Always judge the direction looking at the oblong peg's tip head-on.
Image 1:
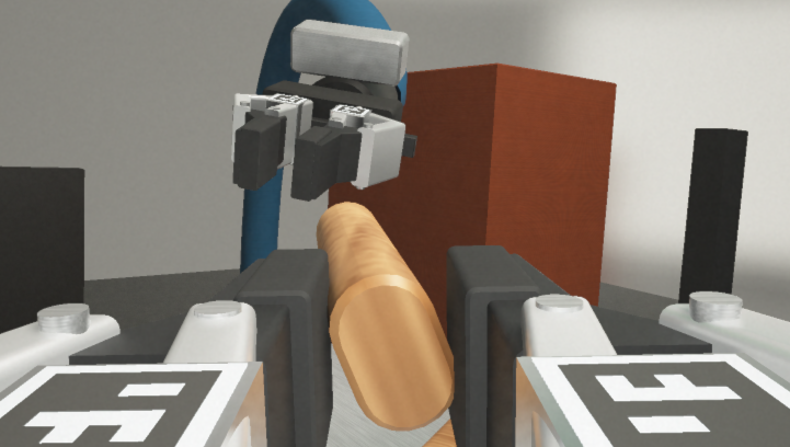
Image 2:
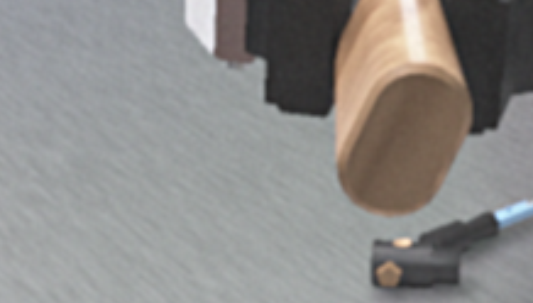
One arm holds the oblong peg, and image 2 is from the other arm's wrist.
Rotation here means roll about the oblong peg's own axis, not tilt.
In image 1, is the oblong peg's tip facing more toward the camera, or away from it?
away
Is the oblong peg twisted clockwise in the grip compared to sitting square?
yes
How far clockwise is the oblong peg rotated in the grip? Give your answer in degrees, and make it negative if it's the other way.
20
